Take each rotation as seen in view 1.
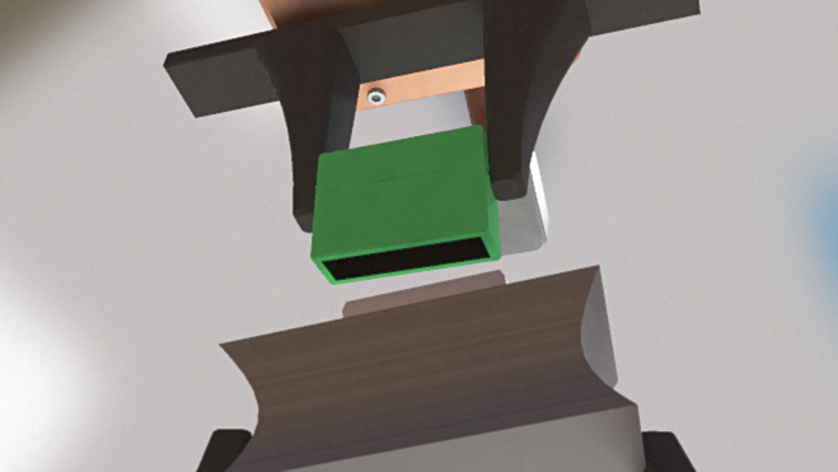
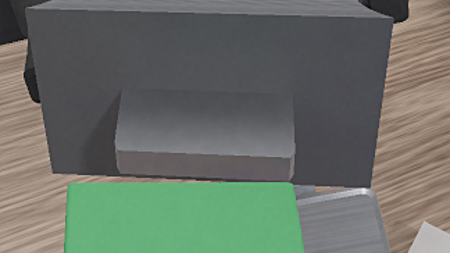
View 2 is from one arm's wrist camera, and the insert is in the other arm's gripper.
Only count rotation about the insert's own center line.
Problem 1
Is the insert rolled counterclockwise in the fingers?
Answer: yes

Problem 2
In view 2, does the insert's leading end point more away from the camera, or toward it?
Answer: toward
